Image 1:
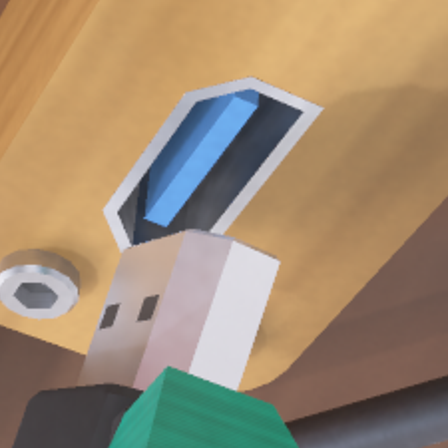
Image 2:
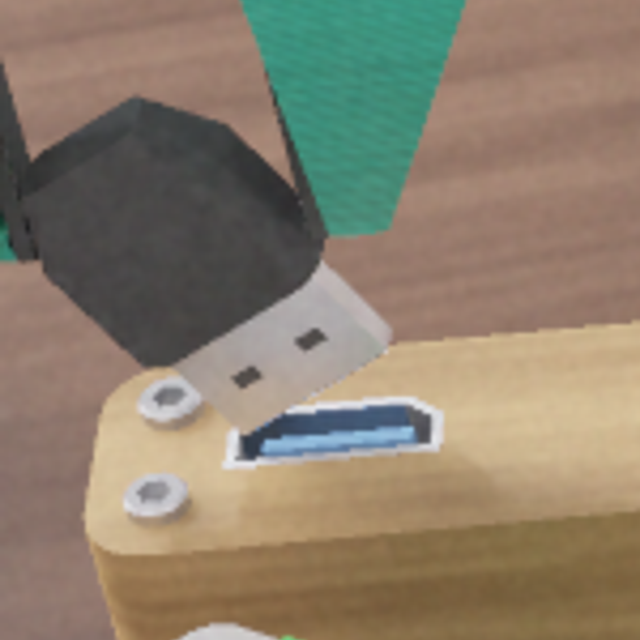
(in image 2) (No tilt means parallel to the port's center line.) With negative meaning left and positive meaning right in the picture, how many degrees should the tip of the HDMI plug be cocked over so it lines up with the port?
-28°

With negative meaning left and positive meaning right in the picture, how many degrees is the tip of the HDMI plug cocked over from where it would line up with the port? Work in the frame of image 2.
28°
